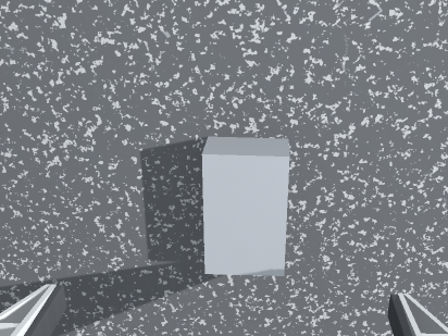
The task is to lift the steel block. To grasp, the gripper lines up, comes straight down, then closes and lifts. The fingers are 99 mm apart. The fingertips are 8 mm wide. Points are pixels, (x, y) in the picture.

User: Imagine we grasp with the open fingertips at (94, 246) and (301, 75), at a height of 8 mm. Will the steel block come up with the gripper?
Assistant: No.
